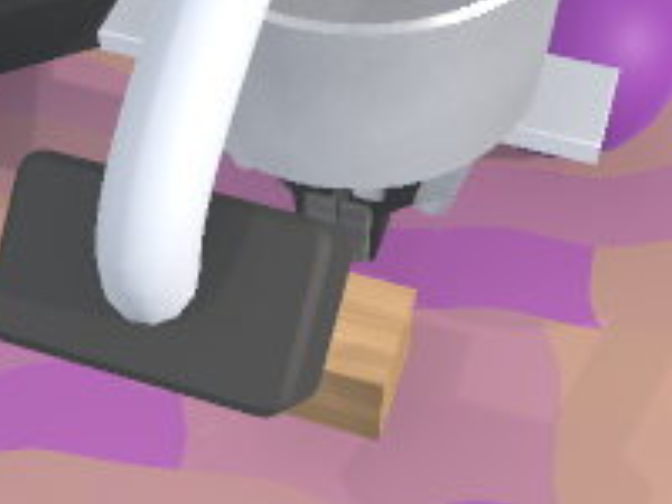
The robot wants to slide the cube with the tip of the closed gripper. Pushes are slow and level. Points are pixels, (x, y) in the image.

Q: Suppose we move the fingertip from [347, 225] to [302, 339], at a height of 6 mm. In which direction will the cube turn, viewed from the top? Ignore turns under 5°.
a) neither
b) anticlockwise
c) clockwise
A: b
